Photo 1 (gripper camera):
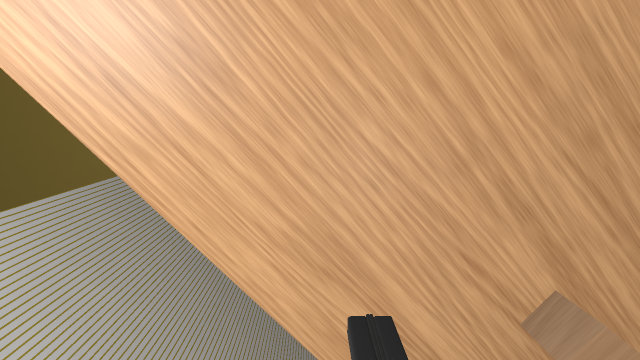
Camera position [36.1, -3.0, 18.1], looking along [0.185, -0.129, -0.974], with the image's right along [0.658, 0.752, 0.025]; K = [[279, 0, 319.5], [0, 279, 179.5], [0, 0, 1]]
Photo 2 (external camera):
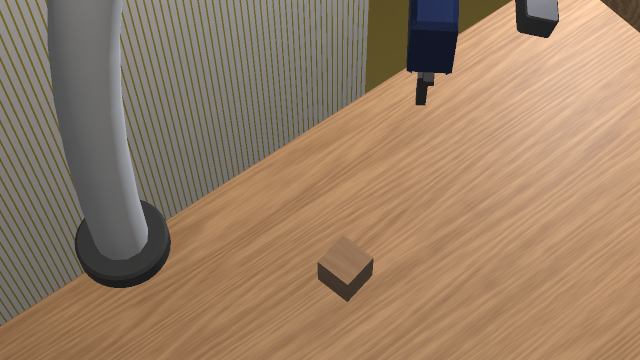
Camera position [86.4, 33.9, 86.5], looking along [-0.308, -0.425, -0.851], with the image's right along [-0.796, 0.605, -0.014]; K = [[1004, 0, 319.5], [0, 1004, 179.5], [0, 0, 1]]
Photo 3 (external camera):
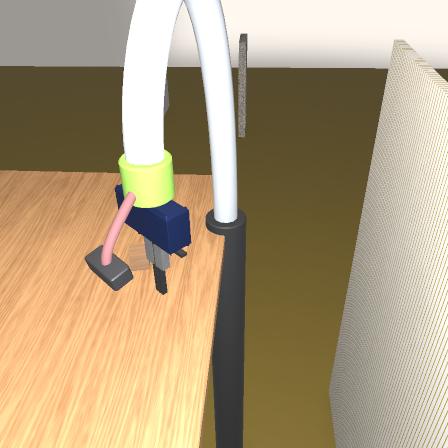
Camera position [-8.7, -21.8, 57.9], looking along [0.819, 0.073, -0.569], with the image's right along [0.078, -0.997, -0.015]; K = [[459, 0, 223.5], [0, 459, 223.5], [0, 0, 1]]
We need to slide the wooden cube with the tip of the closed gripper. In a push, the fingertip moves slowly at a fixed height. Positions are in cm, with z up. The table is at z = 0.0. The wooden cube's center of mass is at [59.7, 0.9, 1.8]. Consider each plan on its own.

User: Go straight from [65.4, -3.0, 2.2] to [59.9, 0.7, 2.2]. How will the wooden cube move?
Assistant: It slides along with almost no turn.

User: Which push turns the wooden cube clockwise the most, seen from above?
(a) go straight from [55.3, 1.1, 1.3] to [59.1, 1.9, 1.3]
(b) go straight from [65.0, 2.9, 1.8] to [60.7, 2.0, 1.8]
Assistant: (a)
